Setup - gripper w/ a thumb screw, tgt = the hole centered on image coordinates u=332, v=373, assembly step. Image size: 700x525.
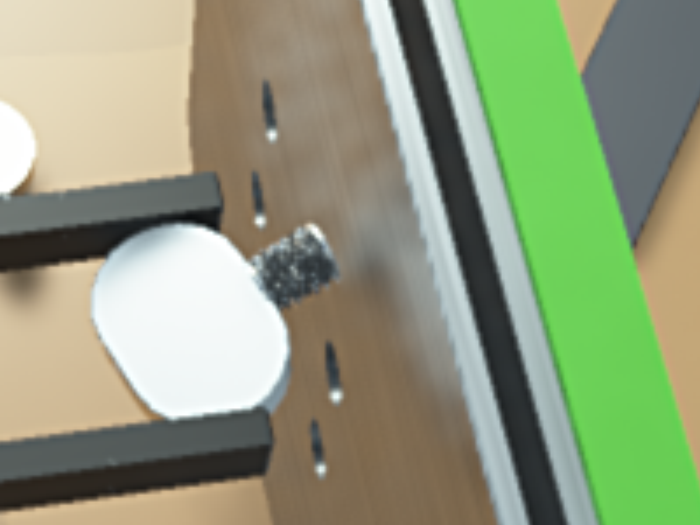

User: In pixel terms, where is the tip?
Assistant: (324, 252)
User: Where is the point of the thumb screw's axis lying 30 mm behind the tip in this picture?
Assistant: (149, 357)
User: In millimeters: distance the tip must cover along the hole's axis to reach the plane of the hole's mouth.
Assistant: 2.4 mm
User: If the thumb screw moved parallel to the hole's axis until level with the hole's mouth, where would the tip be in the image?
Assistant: (340, 249)
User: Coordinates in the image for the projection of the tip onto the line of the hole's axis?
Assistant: (317, 375)
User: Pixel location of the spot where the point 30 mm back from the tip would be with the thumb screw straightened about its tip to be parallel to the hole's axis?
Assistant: (124, 285)
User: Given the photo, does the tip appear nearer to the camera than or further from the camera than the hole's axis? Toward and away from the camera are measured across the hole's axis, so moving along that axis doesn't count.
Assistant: Nearer
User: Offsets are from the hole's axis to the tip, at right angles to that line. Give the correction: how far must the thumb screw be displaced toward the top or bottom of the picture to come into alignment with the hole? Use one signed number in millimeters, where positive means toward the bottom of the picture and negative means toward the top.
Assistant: +18.0 mm
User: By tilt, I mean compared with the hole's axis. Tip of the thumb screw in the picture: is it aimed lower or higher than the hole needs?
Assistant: higher
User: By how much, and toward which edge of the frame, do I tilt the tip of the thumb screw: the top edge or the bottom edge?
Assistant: 21° toward the bottom edge
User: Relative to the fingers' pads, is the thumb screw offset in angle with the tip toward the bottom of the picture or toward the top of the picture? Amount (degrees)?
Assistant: Up, 20 degrees
